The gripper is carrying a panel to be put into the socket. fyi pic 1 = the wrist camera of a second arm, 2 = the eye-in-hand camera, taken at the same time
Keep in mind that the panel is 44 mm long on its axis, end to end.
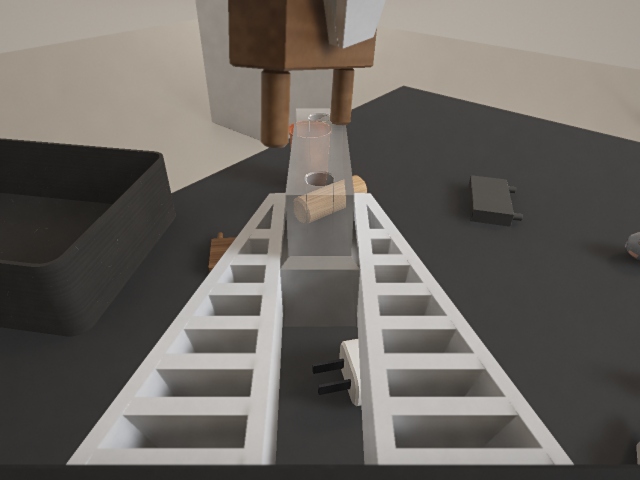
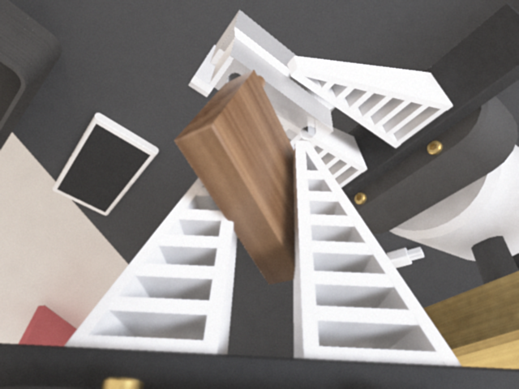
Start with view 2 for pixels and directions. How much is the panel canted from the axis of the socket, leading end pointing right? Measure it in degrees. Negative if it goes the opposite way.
8.0
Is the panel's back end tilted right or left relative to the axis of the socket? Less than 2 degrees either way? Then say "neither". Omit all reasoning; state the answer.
Left
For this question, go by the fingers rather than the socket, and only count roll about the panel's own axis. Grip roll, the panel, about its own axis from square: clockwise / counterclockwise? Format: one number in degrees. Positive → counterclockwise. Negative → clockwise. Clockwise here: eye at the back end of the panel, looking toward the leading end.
28.8
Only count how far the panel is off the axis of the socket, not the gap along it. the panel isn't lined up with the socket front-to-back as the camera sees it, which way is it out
back, away from the camera
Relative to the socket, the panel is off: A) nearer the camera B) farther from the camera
B
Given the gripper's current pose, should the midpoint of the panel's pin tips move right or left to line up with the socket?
Left
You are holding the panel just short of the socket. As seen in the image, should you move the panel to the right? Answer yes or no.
No
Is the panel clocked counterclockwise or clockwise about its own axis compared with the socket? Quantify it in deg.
Clockwise, 24.0 degrees
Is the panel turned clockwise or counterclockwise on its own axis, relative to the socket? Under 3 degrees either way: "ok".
Clockwise
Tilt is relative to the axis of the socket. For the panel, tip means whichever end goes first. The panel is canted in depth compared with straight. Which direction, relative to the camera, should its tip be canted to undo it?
Toward the camera
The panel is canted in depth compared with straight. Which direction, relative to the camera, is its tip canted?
Away from the camera
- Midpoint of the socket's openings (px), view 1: [320, 143]
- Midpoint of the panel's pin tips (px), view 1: [312, 133]
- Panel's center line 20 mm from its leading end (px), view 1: [318, 5]
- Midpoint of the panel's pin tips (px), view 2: [279, 124]
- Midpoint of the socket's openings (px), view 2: [273, 108]
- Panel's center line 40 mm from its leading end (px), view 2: [248, 205]
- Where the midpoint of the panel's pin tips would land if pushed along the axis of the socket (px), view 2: [279, 118]
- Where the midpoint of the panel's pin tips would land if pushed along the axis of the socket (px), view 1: [312, 151]
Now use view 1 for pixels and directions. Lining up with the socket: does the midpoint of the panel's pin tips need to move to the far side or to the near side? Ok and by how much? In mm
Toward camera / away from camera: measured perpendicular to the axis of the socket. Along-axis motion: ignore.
Far side, 3 mm
